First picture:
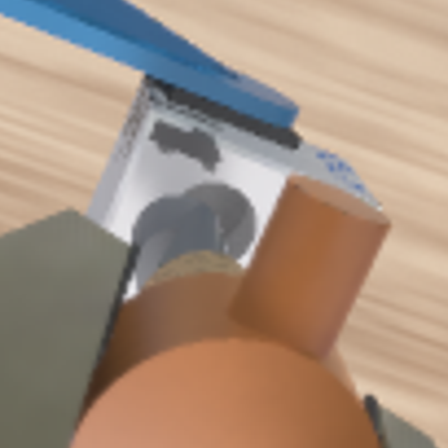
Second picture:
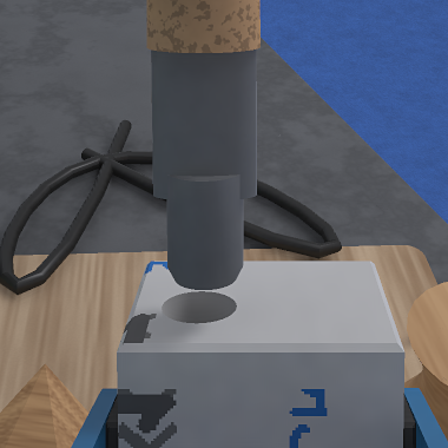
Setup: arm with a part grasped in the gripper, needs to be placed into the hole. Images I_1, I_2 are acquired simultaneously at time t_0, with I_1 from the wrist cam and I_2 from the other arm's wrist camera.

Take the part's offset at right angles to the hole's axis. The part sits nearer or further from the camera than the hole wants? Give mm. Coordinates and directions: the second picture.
Nearer, 4.2 mm.

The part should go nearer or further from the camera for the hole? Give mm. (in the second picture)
Further, 4.2 mm.

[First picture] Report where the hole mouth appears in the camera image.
(212, 225)

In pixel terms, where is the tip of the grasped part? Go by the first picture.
(175, 234)

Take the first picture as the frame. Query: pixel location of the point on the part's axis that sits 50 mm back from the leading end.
(214, 430)

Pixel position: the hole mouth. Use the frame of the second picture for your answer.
(199, 306)

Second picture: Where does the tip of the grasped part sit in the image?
(205, 277)

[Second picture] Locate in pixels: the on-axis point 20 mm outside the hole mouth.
(197, 151)

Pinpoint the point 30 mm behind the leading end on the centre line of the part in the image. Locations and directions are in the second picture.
(203, 31)

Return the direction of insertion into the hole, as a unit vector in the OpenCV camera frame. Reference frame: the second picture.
[0.00, 0.99, 0.11]

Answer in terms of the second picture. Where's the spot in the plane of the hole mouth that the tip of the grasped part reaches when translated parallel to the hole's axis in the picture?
(206, 321)

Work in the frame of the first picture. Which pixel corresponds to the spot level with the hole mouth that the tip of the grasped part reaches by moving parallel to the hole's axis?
(173, 220)

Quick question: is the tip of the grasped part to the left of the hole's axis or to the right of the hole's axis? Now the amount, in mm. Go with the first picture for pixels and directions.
Left, 4.0 mm
